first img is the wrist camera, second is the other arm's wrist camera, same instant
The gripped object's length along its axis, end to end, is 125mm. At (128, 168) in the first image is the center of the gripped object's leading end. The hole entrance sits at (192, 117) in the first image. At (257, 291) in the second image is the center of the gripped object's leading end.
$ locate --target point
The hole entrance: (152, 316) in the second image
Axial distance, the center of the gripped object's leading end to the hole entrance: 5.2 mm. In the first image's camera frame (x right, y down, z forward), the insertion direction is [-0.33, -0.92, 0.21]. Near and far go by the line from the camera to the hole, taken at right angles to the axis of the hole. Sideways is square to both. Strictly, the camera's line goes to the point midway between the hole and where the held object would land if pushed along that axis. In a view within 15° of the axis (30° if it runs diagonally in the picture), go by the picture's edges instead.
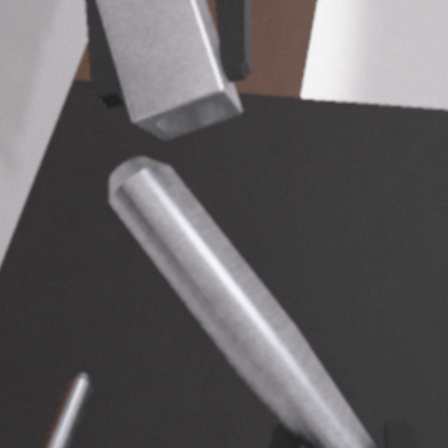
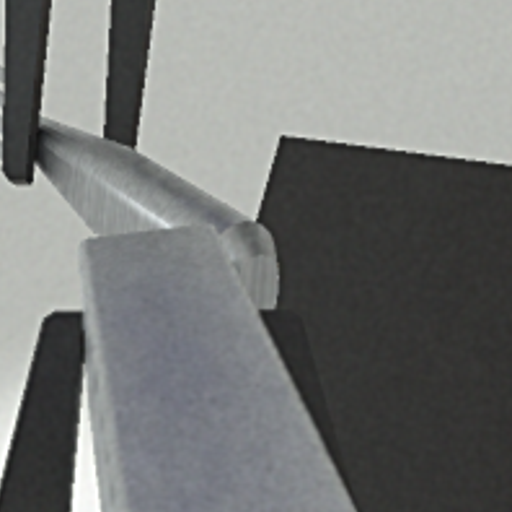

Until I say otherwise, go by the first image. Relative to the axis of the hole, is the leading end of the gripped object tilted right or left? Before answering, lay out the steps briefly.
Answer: Leading end at (128, 168)
50 mm back along its center line: (291, 380)
If it were straight, that would be at (203, 432)
The difference has a component of 99.6 px right
At about 5.77 px/mm, that's 99.6 / 5.77 = 17.3 mm
Its rear end leans asin(17.3 / 50) = 20° that way, so its leading end points left
=> left
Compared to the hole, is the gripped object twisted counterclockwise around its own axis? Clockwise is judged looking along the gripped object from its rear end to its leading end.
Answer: yes
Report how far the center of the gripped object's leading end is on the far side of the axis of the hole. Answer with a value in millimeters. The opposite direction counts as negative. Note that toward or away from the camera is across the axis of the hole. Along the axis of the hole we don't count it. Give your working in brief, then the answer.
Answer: The first image: leading end at (128, 168), hole at (192, 117)
The second image: leading end at (257, 291), hole at (152, 316)
Let g be the gap along the axis, d the offset away from the first image's camera, and s the offset to the right in the first image
s ≈ -14.3 mm
In the first image it looks 5.9 mm out along the axis: 0.97 g + 0.25 d + 0.01 s = 5.9
In the second image it looks -1.2 mm out along the axis: 0.46 g - 0.89 d - 0.02 s = -1.2
Solving: g = 5.1 mm, d = 4.3 mm
=> 4.3
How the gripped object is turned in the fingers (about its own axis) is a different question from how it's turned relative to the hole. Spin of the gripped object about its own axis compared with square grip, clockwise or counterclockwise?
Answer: counterclockwise
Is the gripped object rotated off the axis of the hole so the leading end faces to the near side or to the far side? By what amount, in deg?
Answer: far side, 5°
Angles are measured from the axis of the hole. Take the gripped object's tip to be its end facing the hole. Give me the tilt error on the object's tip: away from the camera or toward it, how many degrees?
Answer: Away from the camera, 5°
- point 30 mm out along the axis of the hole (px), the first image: (238, 267)
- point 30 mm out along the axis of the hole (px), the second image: (127, 222)
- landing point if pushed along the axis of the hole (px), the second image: (267, 310)
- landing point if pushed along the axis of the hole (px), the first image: (121, 143)
